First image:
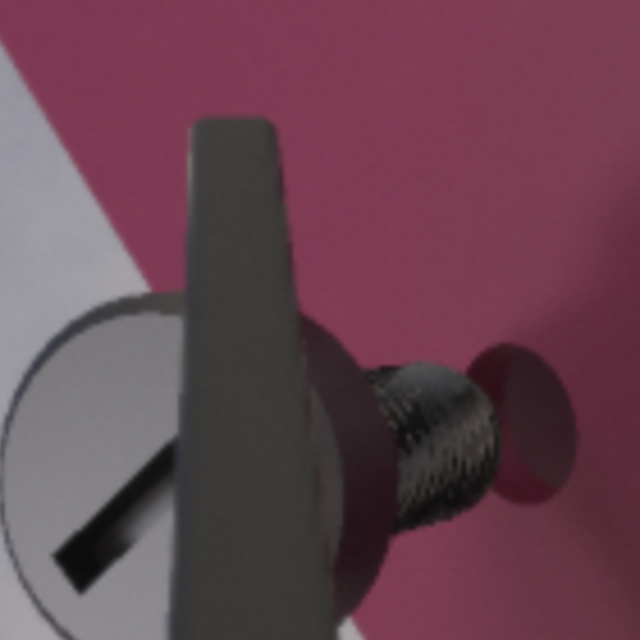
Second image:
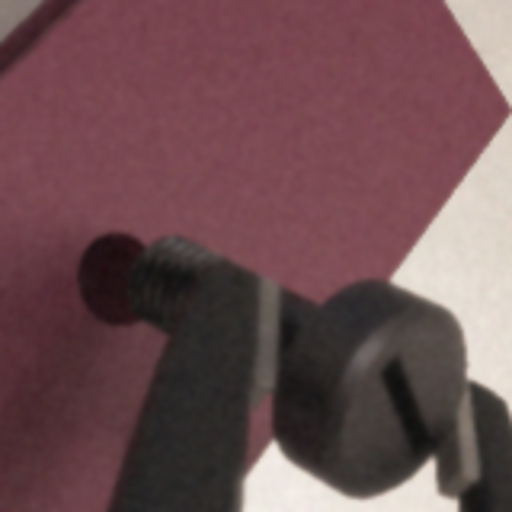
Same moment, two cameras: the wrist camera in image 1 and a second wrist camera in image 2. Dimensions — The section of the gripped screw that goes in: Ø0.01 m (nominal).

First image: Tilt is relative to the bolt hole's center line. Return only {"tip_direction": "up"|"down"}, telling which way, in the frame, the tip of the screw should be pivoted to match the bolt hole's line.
{"tip_direction": "up"}
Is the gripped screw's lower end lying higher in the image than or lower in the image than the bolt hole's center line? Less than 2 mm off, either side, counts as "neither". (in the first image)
neither
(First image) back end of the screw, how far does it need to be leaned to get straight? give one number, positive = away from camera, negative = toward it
+25°
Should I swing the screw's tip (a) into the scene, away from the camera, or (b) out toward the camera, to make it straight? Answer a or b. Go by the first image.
b
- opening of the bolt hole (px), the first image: [515, 425]
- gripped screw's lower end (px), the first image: [429, 442]
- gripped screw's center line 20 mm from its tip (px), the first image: [283, 469]
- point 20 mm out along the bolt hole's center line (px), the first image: [271, 488]
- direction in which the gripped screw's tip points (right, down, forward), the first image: [0.48, -0.08, 0.87]
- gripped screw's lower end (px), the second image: [162, 278]
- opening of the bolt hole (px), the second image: [120, 279]
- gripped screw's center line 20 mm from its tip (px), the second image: [295, 349]
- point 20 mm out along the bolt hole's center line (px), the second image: [225, 264]
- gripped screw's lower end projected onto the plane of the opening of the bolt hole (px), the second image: [123, 284]
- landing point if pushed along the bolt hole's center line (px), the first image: [521, 418]
